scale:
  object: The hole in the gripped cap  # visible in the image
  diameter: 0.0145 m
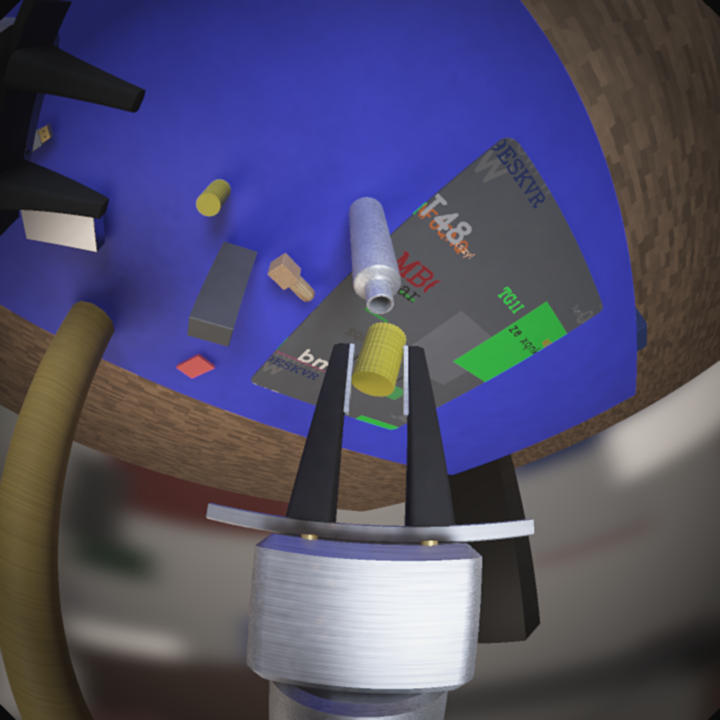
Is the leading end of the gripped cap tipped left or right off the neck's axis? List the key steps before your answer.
Leading end at x=386, y=336
20 mm back along its center line: x=375, y=372
If it were straight, that would be at x=391, y=373
The difference has a component of 15.8 px left
At about 2.45 px/mm, that's 15.8 / 2.45 = 6.4 mm
Its tail end leans asin(6.4 / 20) = 19° that way, so its leading end points right
Answer: Right

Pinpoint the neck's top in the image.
x=380, y=304

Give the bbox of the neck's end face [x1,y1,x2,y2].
[366, 294, 393, 314]

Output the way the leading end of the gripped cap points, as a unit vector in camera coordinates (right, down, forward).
[0.27, -0.78, 0.56]

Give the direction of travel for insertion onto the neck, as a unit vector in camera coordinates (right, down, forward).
[-0.06, -0.81, 0.59]

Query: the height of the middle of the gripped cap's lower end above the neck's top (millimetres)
22.2

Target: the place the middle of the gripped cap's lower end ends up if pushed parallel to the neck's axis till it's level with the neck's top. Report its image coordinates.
x=381, y=302

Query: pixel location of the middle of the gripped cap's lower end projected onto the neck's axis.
x=385, y=338
